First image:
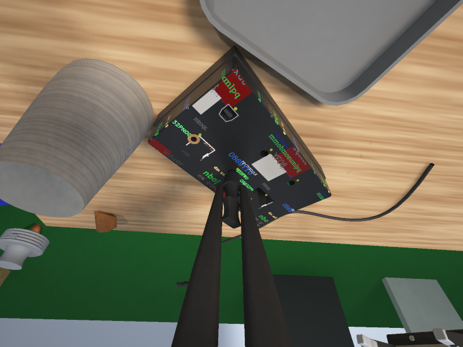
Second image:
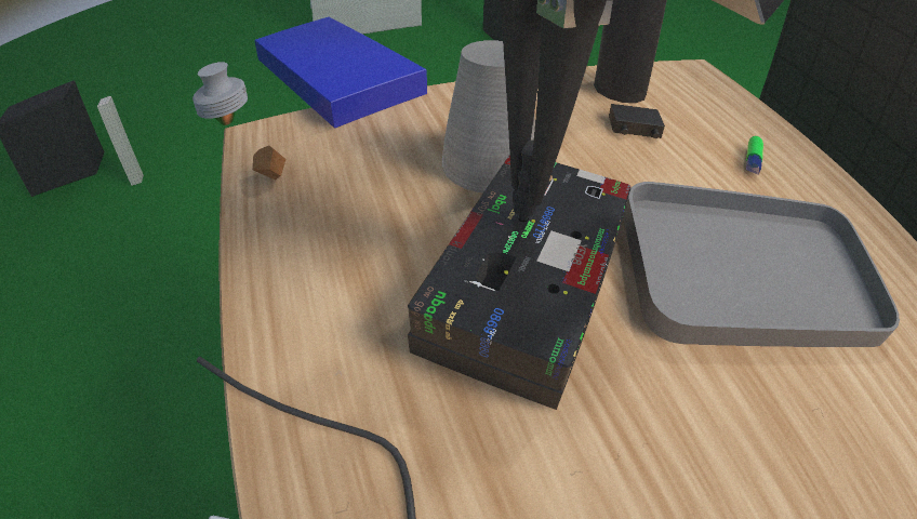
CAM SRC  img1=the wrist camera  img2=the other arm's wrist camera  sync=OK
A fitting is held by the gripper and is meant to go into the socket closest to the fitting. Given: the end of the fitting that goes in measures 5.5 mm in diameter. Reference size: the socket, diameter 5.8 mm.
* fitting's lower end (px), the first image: (231, 172)
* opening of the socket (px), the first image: (231, 172)
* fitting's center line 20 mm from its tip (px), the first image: (231, 193)
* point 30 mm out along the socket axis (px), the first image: (231, 204)
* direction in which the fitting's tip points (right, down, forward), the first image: [0.00, -0.71, 0.71]
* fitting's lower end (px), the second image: (523, 217)
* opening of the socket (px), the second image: (523, 218)
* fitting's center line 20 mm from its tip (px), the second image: (526, 187)
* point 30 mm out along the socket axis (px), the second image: (528, 171)
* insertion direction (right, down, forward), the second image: [-0.01, 0.69, 0.73]
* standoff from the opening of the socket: 0.4 mm
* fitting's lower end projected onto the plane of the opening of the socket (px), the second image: (522, 218)
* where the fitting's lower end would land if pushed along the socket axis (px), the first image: (231, 172)
